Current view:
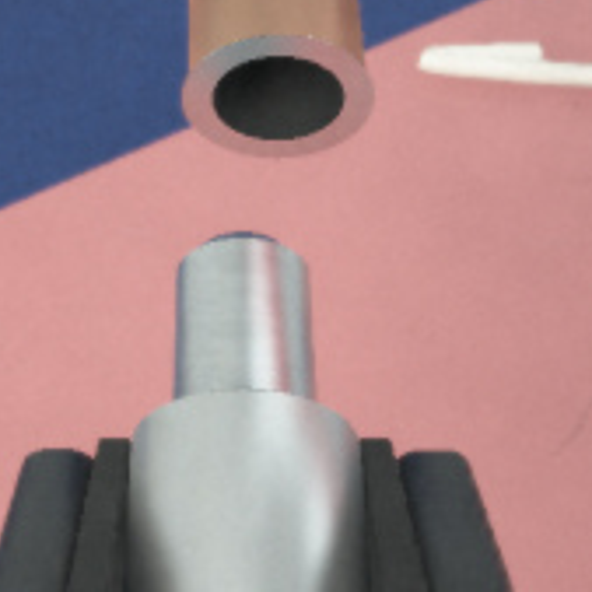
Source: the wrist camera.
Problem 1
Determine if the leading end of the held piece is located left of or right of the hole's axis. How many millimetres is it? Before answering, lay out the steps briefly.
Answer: Tip at (242, 258), hole at (278, 99)
Gap along the axis ≈ 9.7 mm
Pushed straight in, it lands at (240, 150)
Its miss has a component of 39.2 px left
Scale that way ≈ 12.53 px/mm
Offset = 39.2 / 12.53 = 3.1 mm
Final answer: 3.1 mm left
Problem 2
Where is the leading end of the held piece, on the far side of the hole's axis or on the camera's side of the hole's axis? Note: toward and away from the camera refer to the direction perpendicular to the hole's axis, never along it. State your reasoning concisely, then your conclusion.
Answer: Tip at (242, 258), hole at (278, 99)
Gap along the axis ≈ 9.7 mm
Pushed straight in, it lands at (240, 150)
Its miss has a component of 50.4 px away from the camera
Scale that way ≈ 7.85 px/mm
Offset = 50.4 / 7.85 = 6.4 mm
Final answer: far side
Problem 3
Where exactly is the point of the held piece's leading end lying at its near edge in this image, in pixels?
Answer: (241, 231)
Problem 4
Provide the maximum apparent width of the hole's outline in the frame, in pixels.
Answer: 132
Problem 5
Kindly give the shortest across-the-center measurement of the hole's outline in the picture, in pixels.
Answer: 84
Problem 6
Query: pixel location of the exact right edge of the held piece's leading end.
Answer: (289, 257)
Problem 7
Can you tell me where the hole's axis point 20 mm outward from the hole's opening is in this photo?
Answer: (290, 343)
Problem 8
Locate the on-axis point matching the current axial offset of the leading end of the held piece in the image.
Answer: (283, 207)
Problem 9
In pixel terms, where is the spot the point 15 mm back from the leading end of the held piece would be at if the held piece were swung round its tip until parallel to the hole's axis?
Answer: (247, 462)
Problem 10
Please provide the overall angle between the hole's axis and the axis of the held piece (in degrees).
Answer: 0
